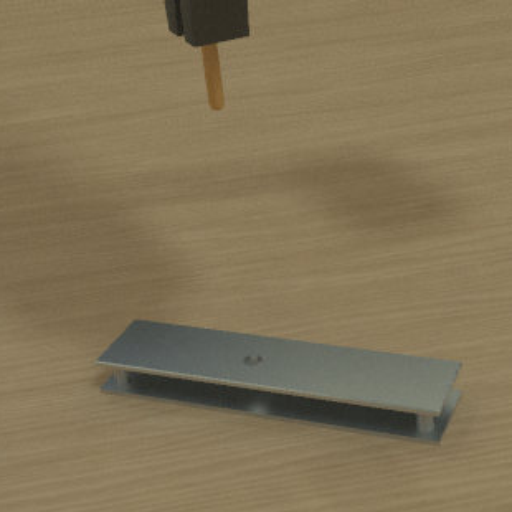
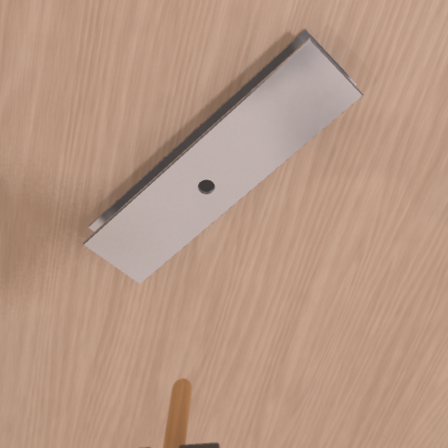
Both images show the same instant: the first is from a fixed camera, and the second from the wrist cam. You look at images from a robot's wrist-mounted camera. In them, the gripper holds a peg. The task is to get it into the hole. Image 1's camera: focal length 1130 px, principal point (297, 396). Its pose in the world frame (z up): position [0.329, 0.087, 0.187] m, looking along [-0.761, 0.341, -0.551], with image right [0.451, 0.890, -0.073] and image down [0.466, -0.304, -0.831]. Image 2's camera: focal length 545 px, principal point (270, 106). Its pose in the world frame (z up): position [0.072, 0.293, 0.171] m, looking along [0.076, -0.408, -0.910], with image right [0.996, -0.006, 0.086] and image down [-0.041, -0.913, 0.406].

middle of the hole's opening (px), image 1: (252, 360)
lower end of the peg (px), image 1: (217, 110)
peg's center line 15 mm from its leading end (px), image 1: (209, 52)
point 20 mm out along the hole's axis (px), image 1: (245, 301)
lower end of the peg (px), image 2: (183, 381)
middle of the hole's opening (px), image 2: (206, 187)
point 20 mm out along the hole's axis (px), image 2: (204, 222)
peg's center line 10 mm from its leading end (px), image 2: (177, 424)
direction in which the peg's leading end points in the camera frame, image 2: [-0.03, -0.40, 0.91]
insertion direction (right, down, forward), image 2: [-0.09, -0.41, 0.91]
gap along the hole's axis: 76 mm
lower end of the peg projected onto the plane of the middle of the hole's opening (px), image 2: (196, 189)
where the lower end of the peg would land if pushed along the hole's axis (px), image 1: (245, 356)
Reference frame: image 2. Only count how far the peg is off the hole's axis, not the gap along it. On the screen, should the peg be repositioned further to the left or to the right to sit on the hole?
It should be repositioned further to the right.
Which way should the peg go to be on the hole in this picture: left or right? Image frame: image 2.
right
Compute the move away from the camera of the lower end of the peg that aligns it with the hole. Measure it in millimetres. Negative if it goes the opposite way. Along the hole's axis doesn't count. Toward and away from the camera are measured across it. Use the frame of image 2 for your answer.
-1
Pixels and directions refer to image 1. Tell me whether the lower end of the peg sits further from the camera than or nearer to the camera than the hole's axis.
further
